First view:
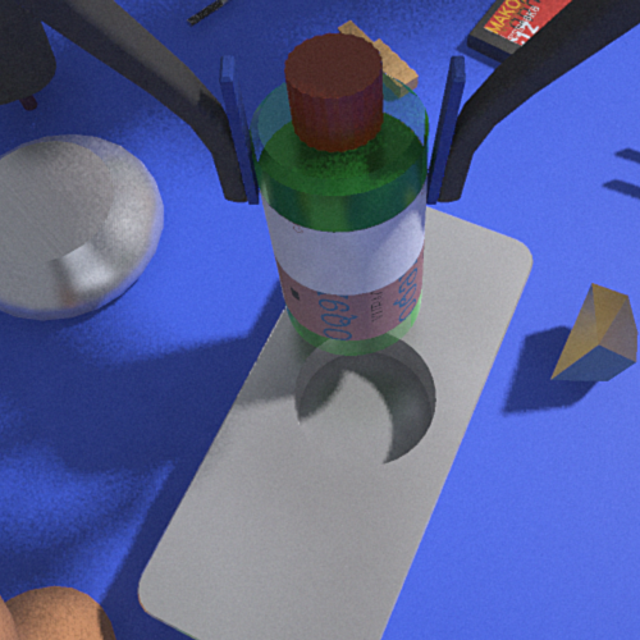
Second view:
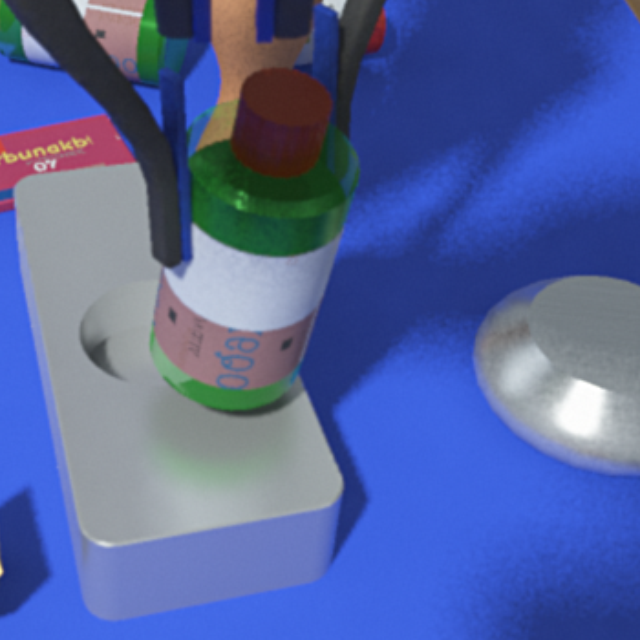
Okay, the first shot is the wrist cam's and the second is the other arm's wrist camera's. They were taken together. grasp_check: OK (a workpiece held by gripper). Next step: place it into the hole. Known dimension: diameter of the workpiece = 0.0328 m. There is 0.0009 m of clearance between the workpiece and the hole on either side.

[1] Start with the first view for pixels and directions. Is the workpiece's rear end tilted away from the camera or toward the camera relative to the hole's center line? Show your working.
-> Leading end at (353, 301)
50 mm back along its center line: (341, 155)
If it were straight, that would be at (348, 186)
The difference has a component of 32.4 px away from the camera
At about 4.47 px/mm, that's 32.4 / 4.47 = 7.2 mm
Its rear end leans asin(7.2 / 50) = 8° that way, so its leading end points toward the camera
Answer: away

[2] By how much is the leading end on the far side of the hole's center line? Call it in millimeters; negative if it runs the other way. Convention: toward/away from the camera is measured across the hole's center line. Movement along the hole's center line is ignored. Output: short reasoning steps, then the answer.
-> The first view: leading end at (353, 301), hole at (364, 395)
The second view: leading end at (224, 353), hole at (155, 330)
Let g be the gap along the axis, d the offset away from the first view's camera, and s the offset to the right in the first view
s ≈ -2.0 mm
In the first view it looks 23.0 mm out along the axis: 0.31 g + 0.95 d + 0.02 s = 23.0
In the second view it looks -5.0 mm out along the axis: 0.72 g - 0.55 d - 0.43 s = -5.0
Solving: g = 8.3 mm, d = 21.5 mm
Answer: 21.5

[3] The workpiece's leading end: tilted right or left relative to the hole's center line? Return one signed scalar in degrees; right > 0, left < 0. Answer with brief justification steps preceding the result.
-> Leading end at (353, 301)
50 mm back along its center line: (341, 155)
If it were straight, that would be at (348, 186)
The difference has a component of 7.1 px left
At about 5.35 px/mm, that's 7.1 / 5.35 = 1.3 mm
Its rear end leans asin(1.3 / 50) = 1° that way, so its leading end points right
Answer: 1

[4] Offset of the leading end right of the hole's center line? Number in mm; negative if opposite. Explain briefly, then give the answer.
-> Leading end at (353, 301), hole at (364, 395)
Gap along the axis ≈ 8.3 mm
Pushed straight in, it lands at (354, 315)
Its miss has a component of 8.0 px left
Scale that way ≈ 4.02 px/mm
Offset = 8.0 / 4.02 = 2.0 mm
Answer: -2.0
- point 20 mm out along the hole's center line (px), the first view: (364, 367)
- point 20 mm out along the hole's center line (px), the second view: (156, 264)
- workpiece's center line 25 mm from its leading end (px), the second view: (243, 275)
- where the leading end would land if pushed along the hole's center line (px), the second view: (222, 380)

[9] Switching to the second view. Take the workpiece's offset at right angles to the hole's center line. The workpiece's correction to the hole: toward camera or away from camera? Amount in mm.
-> Away from camera, 15.2 mm.

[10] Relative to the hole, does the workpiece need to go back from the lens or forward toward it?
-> Back from the lens, 15.2 mm.

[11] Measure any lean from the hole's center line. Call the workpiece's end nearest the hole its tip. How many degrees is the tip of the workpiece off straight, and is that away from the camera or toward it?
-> 5°, away from the camera
